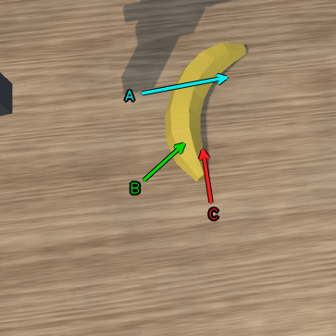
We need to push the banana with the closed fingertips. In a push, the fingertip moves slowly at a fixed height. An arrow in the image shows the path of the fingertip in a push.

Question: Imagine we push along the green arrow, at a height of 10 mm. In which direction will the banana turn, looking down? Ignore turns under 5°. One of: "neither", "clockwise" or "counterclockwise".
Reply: counterclockwise
